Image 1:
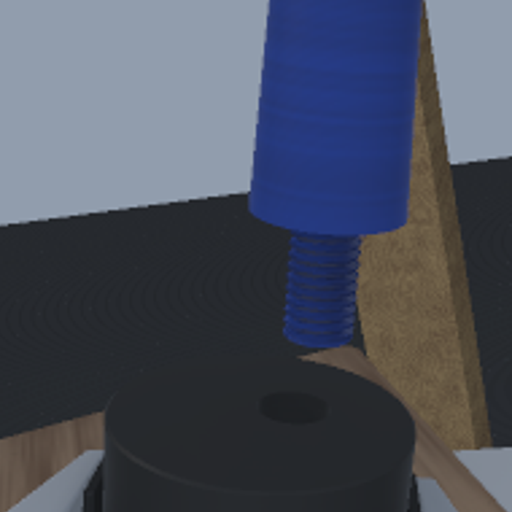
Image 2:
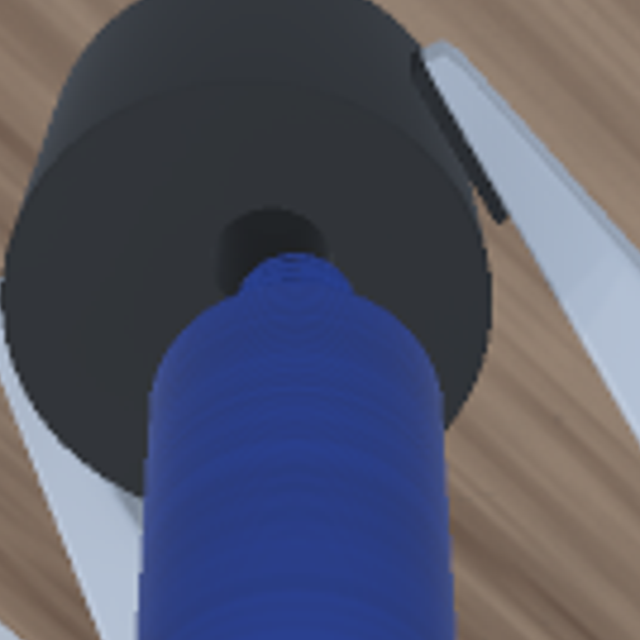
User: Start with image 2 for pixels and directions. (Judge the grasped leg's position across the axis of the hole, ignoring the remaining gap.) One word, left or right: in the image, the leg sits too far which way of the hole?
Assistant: right

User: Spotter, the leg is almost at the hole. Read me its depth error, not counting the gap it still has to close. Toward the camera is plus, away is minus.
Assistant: +2 mm

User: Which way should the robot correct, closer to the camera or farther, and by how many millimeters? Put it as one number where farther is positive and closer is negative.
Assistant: +2 mm

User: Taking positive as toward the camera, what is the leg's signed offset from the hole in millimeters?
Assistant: +2 mm
